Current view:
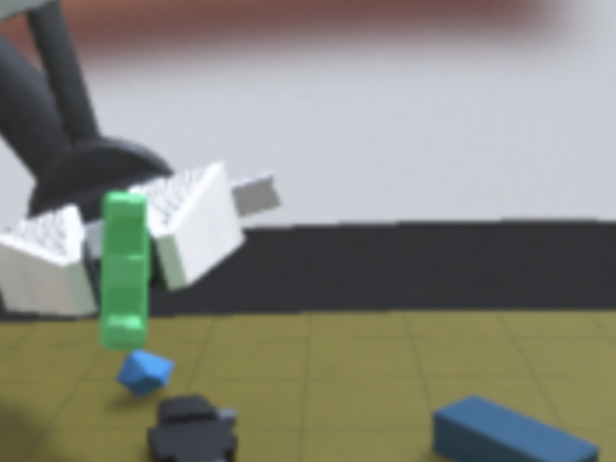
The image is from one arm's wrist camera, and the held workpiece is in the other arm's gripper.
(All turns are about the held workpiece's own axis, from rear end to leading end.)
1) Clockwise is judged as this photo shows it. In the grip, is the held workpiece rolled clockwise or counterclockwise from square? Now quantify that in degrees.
18.0° clockwise
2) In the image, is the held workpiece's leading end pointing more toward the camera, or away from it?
toward
